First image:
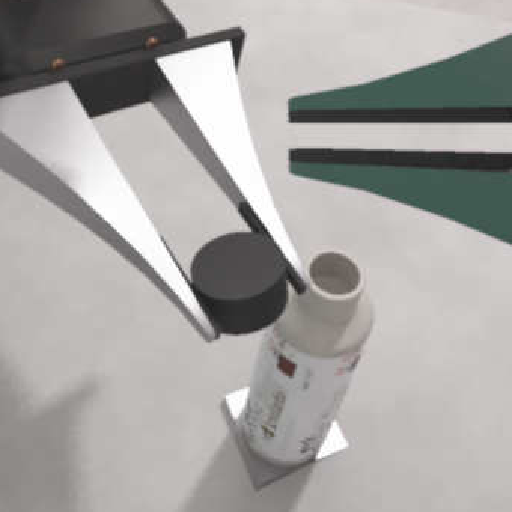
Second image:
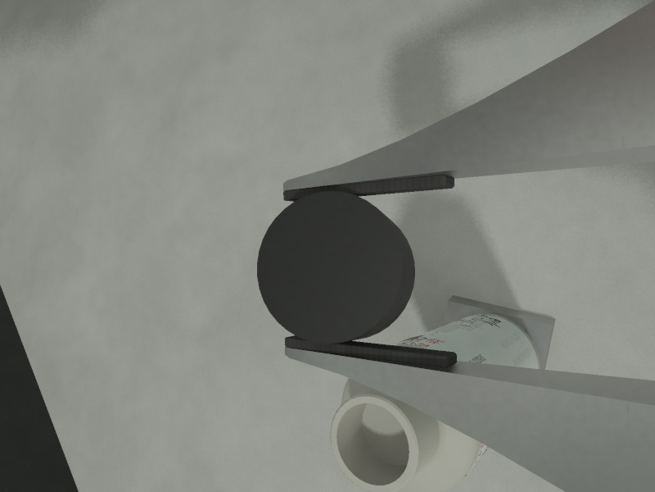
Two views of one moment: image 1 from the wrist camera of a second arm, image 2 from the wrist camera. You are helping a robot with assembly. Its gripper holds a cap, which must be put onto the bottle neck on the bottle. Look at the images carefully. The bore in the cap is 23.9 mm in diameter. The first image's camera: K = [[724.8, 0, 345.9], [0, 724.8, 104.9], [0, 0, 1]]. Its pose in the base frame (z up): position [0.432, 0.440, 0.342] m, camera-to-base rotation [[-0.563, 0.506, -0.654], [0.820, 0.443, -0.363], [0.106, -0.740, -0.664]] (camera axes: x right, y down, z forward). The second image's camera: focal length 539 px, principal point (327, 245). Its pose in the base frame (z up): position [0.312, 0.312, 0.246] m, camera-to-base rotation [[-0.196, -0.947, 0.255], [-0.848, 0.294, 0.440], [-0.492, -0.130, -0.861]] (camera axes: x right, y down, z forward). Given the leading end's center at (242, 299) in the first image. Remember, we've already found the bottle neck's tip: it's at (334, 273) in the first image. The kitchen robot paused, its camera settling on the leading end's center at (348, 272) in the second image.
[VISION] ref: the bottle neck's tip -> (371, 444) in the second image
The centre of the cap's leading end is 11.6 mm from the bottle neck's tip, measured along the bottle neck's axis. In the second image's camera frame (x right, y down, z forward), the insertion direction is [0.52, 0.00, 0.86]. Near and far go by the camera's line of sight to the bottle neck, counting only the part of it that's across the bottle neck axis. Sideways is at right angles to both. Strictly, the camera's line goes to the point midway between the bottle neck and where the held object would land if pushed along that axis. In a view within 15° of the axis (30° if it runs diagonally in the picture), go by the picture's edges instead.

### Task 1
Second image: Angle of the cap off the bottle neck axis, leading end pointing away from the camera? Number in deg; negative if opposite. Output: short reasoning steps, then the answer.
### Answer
Leading end at (348, 272)
10 mm back along its center line: (334, 268)
If it were straight, that would be at (323, 274)
The difference has a component of 11.6 px closer to the camera
At about 4.53 px/mm, that's 11.6 / 4.53 = 2.6 mm
Its tail end leans asin(2.6 / 10) = 15° that way, so its leading end points farther from the camera
Answer: 15
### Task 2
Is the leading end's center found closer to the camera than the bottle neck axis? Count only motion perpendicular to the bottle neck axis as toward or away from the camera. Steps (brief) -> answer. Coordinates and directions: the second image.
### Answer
The second image: leading end at (348, 272), bottle neck at (371, 444)
The first image: leading end at (242, 299), bottle neck at (334, 273)
Let g be the gap along the axis, d the offset away from the second image's camera, and s the offset downward in the second image
s ≈ -36.0 mm
In the second image it looks -15.1 mm out along the axis: 0.54 g + 0.82 d + 0.21 s = -15.1
In the first image it looks -16.5 mm out along the axis: 0.64 g - 0.17 d + 0.75 s = -16.5
Solving: g = 11.9 mm, d = -17.0 mm
Answer: Yes
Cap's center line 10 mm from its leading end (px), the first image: (239, 276)
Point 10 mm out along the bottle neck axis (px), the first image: (341, 254)
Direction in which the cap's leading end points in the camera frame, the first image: [0.02, 0.84, 0.54]
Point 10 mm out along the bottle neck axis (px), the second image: (350, 458)
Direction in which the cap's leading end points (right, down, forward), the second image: [0.30, 0.12, 0.94]
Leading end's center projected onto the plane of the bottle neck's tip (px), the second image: (373, 270)
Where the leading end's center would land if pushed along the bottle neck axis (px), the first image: (238, 321)
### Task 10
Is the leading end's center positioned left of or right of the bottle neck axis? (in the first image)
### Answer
Left
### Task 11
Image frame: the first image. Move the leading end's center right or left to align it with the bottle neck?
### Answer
Right
